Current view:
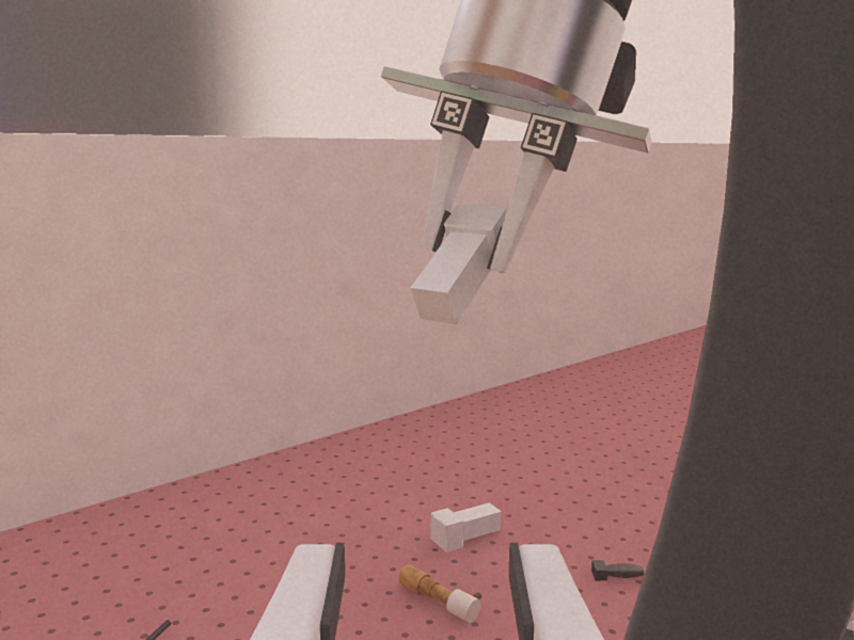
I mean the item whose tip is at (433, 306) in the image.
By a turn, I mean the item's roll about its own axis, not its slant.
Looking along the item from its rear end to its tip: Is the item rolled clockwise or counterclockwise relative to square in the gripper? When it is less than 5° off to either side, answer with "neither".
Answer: Clockwise
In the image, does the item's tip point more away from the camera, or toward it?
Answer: Toward
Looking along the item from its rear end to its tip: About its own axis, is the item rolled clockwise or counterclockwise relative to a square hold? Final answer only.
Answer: Clockwise
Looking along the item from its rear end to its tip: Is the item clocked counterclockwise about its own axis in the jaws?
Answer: No
